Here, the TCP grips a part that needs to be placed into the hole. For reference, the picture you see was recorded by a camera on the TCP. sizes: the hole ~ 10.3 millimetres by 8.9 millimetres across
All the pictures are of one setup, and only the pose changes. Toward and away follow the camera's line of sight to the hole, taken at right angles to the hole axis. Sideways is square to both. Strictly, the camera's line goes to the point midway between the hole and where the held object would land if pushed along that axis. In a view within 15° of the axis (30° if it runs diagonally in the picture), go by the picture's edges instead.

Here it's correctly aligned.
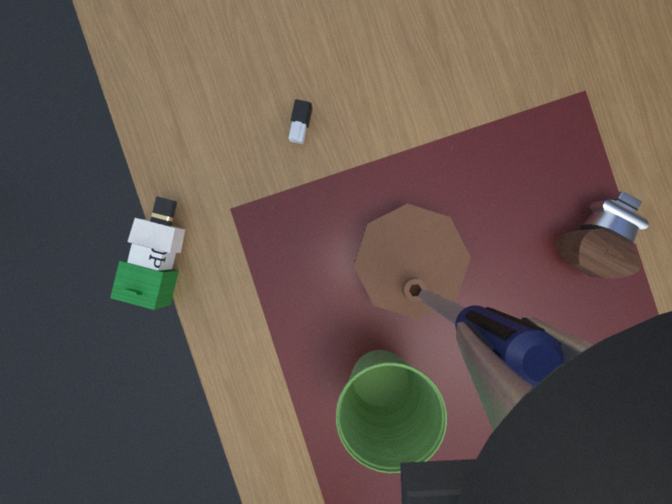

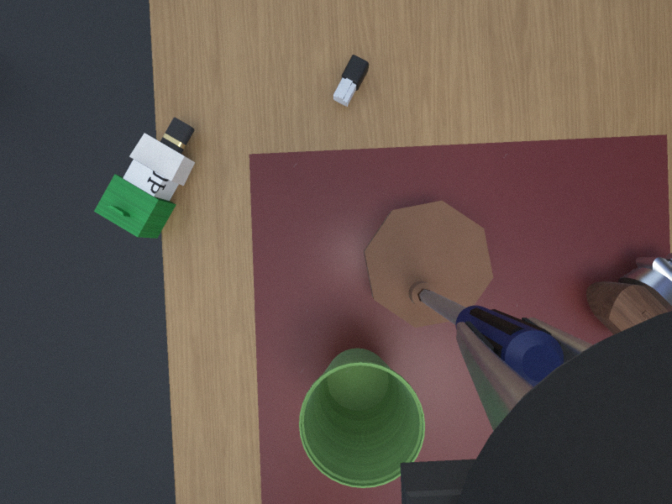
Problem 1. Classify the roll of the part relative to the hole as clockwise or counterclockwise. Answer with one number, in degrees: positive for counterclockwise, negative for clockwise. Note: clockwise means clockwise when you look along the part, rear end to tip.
0
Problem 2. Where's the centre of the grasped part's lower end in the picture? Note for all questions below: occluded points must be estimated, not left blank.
(425, 295)
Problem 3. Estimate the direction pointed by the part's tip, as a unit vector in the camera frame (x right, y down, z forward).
[0.04, -0.01, 1.00]
